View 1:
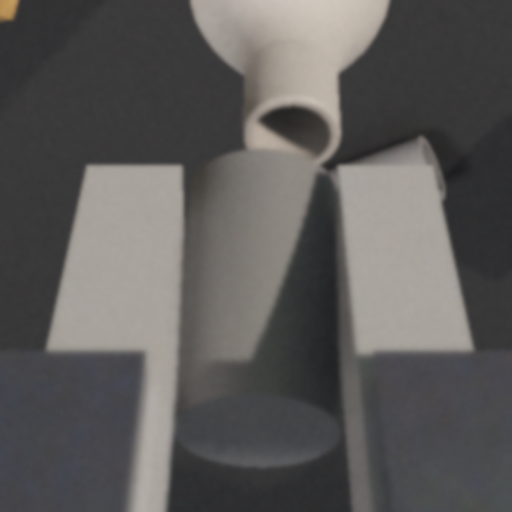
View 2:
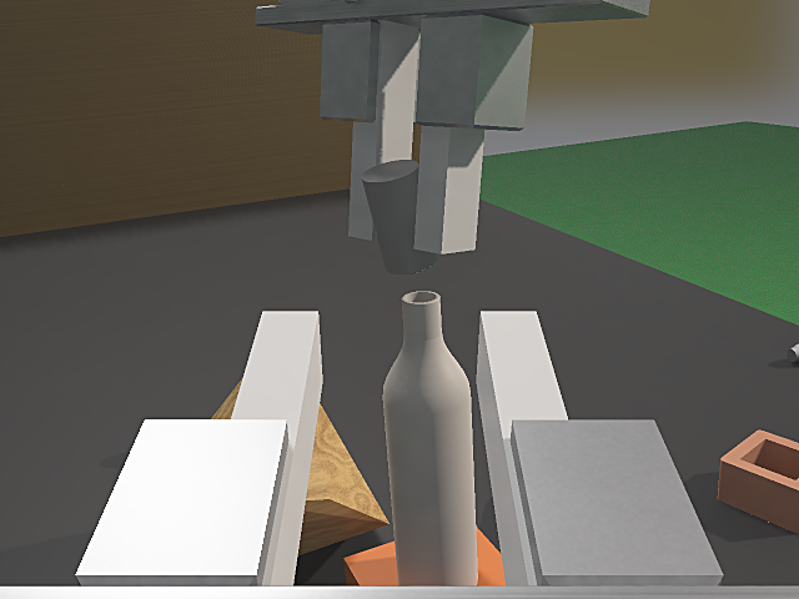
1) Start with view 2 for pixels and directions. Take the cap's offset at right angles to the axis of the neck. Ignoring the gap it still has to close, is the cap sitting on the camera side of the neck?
No
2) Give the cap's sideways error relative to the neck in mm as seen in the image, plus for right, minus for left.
-2.2 mm
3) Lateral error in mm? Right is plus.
-2.2 mm
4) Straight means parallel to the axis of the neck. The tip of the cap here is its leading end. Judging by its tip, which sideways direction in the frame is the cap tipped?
Right
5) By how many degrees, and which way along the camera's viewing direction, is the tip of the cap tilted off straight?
9° away from the camera
